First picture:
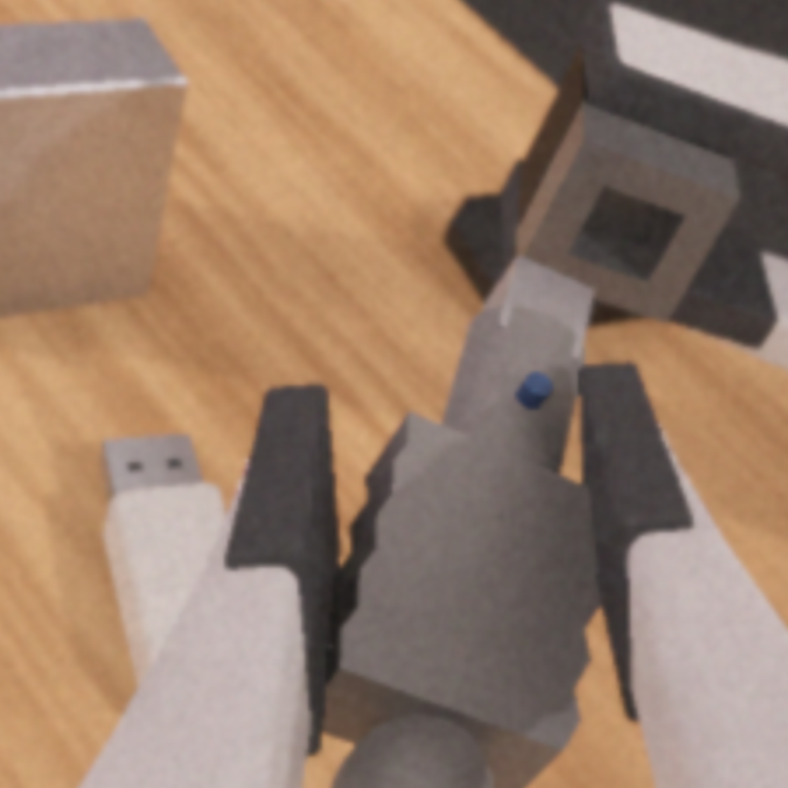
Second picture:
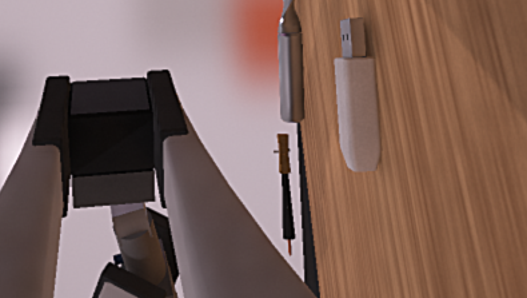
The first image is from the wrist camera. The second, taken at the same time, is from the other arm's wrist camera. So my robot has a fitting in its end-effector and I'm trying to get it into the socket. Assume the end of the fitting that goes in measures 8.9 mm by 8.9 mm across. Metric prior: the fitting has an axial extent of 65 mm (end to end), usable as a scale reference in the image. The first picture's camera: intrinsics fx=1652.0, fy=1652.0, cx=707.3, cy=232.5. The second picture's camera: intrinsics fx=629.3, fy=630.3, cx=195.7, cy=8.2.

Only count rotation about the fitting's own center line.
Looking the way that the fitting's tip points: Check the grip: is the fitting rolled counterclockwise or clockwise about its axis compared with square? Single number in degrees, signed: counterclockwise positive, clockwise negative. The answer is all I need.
-25
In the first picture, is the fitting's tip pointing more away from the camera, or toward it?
Away
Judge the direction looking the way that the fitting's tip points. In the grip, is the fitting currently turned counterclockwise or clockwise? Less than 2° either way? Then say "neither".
Clockwise
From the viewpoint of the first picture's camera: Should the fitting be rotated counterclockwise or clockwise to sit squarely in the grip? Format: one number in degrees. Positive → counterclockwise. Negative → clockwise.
25
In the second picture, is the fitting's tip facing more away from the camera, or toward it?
Toward
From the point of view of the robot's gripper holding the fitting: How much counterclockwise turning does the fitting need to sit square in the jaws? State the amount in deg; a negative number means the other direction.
25
